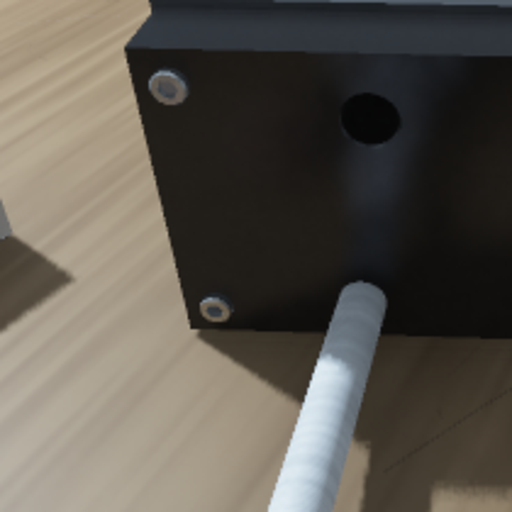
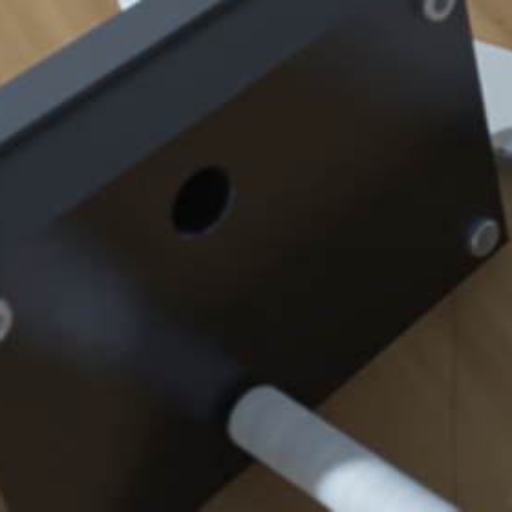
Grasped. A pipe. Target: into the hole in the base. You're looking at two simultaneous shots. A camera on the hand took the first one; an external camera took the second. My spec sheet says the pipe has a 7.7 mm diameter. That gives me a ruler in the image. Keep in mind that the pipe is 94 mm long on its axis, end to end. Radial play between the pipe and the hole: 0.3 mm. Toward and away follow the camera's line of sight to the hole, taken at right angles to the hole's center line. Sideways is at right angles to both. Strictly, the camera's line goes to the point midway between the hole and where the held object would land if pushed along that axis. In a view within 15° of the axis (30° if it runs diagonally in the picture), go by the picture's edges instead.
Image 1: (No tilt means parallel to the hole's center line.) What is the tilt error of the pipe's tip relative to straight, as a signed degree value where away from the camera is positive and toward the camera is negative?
+2°
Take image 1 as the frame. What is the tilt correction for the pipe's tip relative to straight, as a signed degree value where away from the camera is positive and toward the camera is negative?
-2°
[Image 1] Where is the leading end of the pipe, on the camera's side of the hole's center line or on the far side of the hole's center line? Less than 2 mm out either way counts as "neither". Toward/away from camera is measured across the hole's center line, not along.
Far side
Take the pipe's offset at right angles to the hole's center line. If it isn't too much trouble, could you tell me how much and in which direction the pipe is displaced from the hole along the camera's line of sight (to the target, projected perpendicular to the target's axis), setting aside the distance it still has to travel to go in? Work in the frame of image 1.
31.8 mm away from the camera
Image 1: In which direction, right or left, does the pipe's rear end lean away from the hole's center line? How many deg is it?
3° left
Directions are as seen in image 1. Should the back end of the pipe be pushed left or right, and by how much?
Right, 3°
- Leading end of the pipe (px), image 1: (363, 301)
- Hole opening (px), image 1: (369, 121)
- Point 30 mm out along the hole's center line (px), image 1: (335, 245)
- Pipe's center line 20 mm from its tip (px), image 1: (338, 383)
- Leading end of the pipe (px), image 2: (255, 415)
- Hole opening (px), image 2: (203, 202)
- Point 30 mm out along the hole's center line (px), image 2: (385, 307)
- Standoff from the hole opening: 2.0 mm
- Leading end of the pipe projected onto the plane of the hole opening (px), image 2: (245, 408)
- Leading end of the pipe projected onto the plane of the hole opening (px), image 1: (364, 293)
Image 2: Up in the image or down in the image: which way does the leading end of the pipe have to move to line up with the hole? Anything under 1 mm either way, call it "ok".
Up
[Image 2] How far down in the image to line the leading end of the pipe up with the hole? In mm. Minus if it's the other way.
-17.6
